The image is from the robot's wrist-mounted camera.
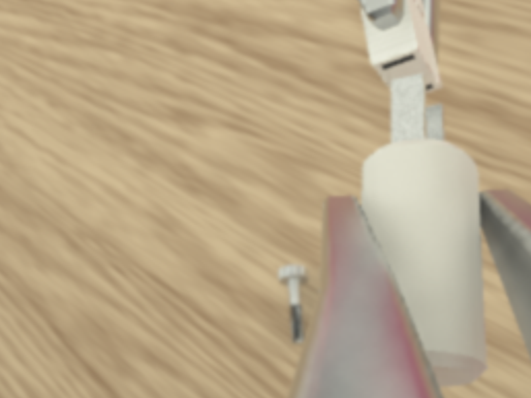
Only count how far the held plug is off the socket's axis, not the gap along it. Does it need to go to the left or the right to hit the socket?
left

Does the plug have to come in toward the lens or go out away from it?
out

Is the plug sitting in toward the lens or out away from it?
in

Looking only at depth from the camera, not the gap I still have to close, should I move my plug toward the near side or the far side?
Toward the far side.

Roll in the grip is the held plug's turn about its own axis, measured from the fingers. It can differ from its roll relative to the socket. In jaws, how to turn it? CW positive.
+29°

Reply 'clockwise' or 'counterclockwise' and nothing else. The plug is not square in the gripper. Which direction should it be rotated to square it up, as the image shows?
clockwise

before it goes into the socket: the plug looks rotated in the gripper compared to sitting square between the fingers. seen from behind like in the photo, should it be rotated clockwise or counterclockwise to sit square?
clockwise

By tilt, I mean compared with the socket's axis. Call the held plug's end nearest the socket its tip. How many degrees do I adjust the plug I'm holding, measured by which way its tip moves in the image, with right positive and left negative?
-9°

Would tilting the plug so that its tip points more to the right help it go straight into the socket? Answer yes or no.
no

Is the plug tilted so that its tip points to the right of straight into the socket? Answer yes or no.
yes
